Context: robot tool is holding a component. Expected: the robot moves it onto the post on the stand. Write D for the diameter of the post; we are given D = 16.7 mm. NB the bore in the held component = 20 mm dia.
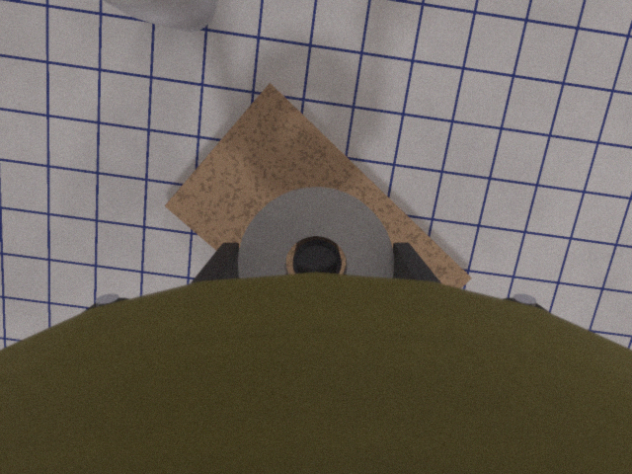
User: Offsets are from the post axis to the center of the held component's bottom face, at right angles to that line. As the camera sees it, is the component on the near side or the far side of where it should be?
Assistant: the near side
